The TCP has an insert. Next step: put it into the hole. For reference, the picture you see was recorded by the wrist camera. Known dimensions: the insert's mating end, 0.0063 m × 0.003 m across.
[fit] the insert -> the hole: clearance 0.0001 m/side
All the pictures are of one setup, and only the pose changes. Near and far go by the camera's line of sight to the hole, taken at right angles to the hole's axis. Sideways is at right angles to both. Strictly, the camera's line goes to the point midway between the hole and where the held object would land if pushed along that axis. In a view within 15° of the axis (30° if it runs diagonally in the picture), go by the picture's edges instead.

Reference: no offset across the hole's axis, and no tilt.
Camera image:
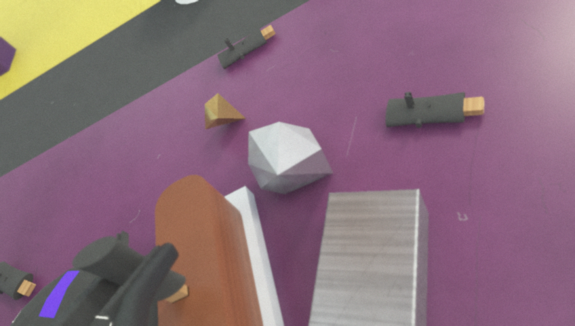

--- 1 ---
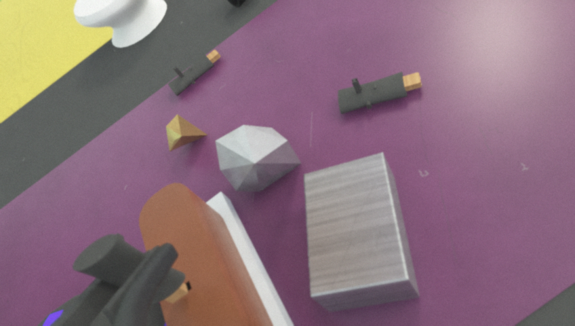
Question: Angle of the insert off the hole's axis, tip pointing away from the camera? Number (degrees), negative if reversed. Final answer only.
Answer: 1
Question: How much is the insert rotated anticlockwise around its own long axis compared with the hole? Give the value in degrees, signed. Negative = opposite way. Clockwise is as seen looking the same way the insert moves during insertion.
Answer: -3
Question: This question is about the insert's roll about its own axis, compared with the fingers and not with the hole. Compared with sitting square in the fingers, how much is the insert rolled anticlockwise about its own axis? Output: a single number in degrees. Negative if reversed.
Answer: 11

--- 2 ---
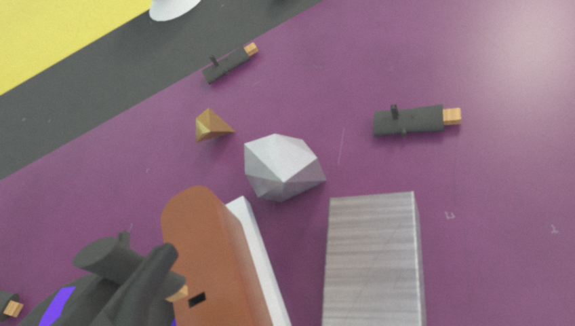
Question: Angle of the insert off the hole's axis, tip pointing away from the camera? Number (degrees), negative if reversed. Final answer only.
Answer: -3
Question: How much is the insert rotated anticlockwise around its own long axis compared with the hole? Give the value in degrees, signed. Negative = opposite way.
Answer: -8
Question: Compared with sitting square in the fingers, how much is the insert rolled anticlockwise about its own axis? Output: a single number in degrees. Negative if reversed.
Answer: -3

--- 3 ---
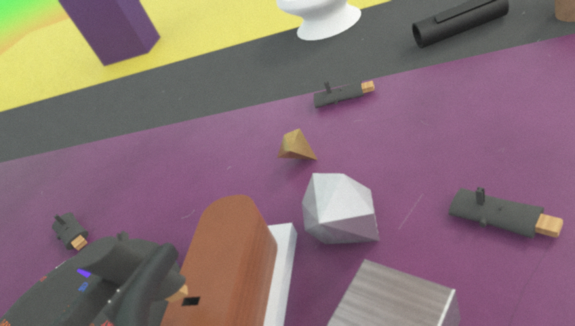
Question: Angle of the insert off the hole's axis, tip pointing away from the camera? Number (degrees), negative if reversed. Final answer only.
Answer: 6
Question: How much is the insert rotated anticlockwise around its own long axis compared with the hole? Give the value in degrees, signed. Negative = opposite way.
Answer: 18
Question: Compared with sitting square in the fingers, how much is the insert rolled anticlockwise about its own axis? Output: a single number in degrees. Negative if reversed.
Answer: 0

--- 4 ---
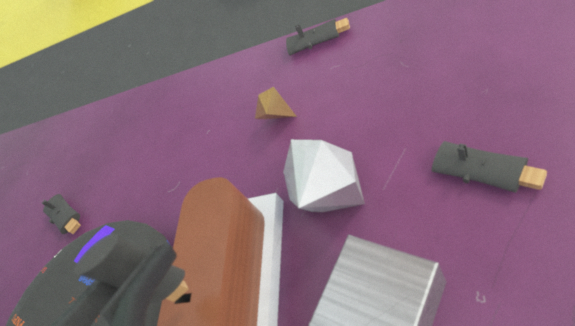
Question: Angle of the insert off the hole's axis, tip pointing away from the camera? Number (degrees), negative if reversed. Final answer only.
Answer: 2
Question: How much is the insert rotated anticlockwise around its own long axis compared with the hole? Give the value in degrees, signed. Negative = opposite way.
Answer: 36
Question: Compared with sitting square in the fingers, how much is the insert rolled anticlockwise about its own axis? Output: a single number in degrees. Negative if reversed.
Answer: 19

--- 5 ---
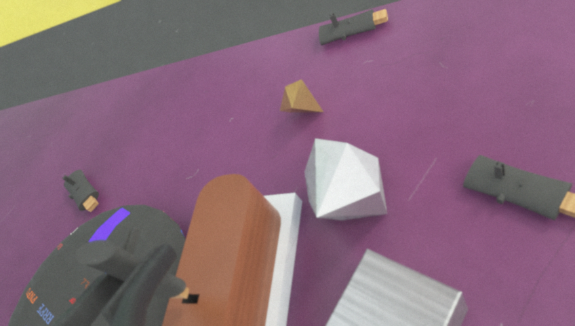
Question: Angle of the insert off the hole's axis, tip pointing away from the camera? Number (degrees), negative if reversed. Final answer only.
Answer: 0
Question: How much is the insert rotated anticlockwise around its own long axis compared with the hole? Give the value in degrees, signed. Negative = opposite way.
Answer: 0
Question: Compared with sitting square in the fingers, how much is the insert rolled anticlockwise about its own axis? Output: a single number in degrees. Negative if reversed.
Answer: -23

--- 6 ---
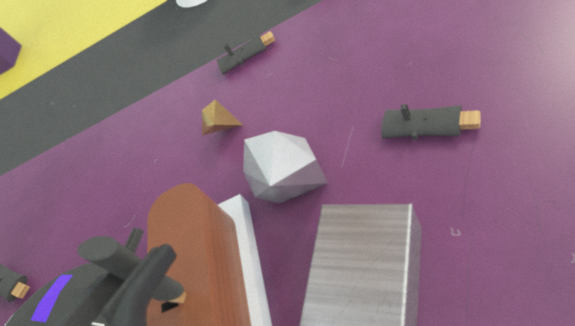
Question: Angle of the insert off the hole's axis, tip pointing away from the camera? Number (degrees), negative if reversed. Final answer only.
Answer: 1
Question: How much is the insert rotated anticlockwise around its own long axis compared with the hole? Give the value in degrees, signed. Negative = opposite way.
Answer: -26
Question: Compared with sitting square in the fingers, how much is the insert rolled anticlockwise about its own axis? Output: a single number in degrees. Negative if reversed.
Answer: -26
